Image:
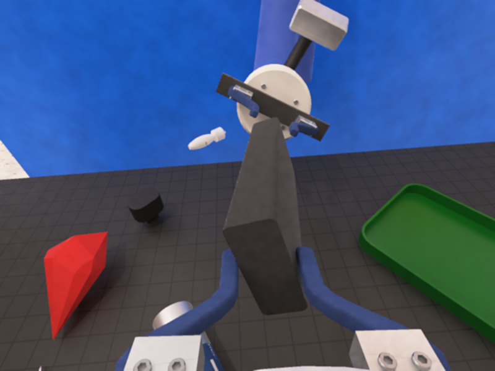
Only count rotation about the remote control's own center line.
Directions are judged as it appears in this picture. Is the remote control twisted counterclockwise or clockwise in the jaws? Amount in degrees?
counterclockwise, 18°
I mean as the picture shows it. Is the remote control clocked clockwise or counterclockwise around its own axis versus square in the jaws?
counterclockwise
